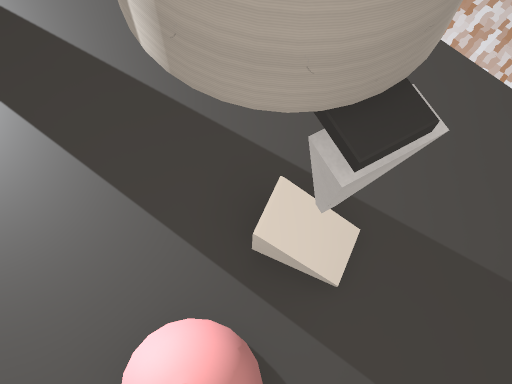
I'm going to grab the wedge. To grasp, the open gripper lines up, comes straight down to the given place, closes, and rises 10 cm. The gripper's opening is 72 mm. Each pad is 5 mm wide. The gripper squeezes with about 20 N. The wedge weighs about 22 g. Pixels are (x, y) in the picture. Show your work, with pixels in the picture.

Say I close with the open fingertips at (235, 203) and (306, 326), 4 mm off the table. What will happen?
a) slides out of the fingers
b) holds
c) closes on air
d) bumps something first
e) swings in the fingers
Way in: clear.
The fingers overlap it by 24 mm from their tips.
They meet a corner or a slope.
That's too steep for friction to hold.
Answer: a
